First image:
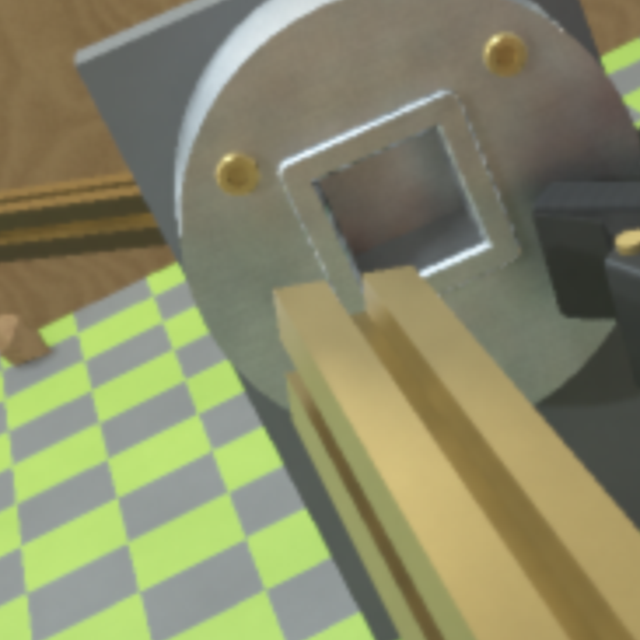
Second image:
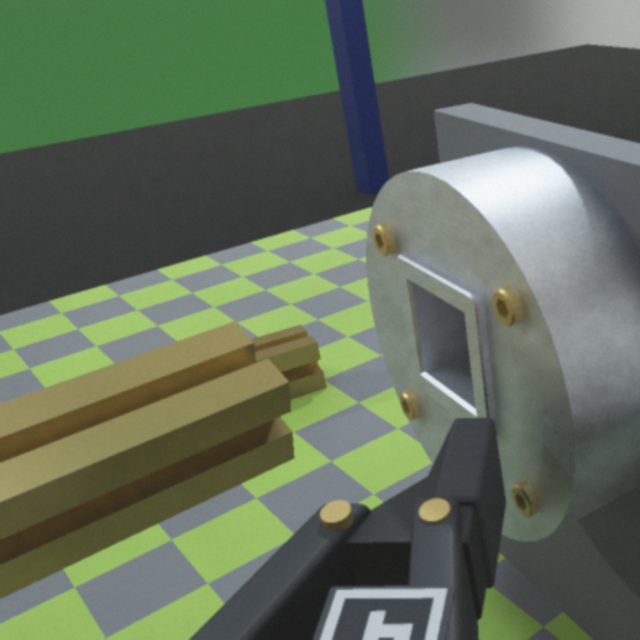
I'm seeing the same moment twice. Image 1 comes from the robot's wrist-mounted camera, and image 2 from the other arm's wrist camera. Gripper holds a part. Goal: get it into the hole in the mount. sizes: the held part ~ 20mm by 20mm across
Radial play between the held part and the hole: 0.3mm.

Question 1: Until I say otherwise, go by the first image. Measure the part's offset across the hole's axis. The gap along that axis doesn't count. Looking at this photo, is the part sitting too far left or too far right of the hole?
It's sitting too far left.

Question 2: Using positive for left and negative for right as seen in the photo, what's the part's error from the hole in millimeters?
+14 mm

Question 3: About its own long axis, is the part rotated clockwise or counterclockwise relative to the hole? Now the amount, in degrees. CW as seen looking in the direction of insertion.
Clockwise, 17.2°

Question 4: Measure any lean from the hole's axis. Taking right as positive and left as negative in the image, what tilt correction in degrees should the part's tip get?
5.9°

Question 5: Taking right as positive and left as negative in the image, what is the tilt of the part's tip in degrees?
-5.9°

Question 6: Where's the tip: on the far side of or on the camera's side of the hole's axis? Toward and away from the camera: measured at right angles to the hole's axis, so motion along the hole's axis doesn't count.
Far side
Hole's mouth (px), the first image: [402, 214]
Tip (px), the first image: [351, 343]
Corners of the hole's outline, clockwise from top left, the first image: [316, 182], [438, 128], [486, 244], [369, 296]
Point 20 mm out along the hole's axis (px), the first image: [422, 254]
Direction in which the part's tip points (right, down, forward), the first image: [-0.30, -0.39, 0.87]
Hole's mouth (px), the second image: [440, 345]
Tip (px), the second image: [265, 390]
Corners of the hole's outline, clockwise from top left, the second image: [408, 282], [462, 314], [474, 411], [421, 372]
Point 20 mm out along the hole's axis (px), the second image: [344, 381]
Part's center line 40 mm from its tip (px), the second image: [27, 488]
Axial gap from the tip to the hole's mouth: 30 mm
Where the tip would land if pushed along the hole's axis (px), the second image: [408, 339]
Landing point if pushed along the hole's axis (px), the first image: [329, 273]
